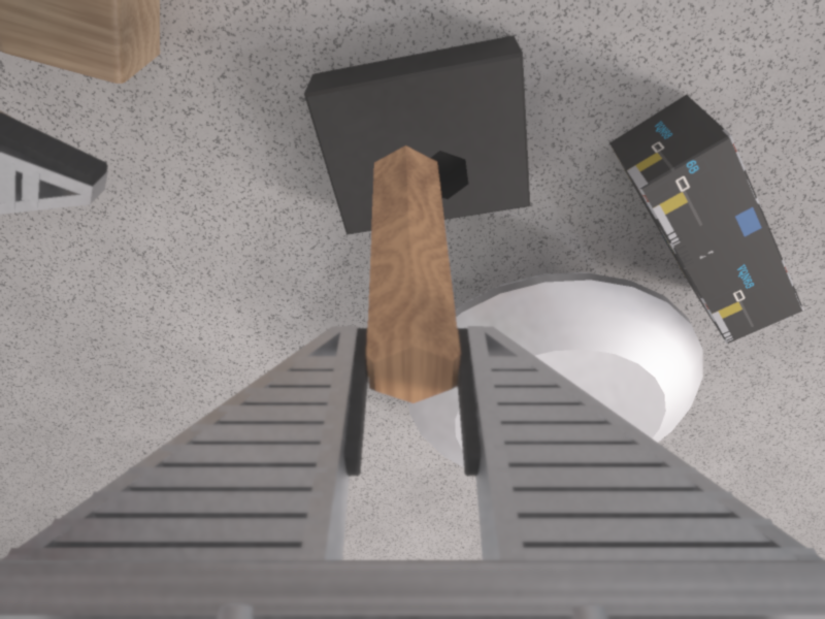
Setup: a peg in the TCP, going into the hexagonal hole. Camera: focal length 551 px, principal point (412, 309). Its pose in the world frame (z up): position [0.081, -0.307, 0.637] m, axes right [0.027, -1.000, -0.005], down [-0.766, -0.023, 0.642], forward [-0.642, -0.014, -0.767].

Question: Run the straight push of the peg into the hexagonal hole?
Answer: No. Swing the peg's rear end 4° nearer to the camera, pivoting on its tip. Roll it 10° anticlockwise, as seen from its rear end. Move the peg 10.6 mm to the right and 20.6 mm further from the camera. Then slide it straight in.

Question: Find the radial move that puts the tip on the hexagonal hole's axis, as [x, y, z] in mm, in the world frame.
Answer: [-19.7, -12.1, 0.0]

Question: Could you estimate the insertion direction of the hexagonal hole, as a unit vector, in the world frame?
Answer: [0.00, 0.00, -1.00]

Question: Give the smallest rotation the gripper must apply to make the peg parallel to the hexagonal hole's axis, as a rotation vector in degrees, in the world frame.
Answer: [-2, 4, 0]

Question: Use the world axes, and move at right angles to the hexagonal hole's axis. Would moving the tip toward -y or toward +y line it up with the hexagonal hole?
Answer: -y

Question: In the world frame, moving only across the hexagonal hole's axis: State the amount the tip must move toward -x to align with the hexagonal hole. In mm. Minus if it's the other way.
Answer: 19.7

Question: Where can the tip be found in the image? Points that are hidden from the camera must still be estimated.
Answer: (405, 176)

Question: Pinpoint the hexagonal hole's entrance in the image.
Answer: (443, 175)

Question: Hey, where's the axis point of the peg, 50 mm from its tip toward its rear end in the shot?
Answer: (411, 322)

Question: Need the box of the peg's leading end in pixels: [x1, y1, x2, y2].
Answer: [379, 150, 431, 200]

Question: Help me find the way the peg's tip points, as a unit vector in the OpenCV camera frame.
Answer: [-0.03, -0.70, 0.72]

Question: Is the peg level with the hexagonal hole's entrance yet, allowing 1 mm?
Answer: No

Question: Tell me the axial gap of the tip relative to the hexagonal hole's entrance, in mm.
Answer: 40.7 mm

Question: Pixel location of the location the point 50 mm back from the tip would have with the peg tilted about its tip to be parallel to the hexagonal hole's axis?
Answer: (401, 307)

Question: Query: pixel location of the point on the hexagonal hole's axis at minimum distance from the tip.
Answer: (449, 245)

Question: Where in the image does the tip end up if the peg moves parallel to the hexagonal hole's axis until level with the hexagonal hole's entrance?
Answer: (407, 114)
